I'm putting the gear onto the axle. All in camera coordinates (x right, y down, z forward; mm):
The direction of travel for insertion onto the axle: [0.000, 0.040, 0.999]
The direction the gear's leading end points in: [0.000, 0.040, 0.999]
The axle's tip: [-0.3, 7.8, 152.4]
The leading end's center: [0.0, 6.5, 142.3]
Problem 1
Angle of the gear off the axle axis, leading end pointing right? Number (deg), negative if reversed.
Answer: 0
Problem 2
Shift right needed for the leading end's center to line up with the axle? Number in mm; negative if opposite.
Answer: 0
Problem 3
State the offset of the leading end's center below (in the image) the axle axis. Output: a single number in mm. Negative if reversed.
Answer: -1
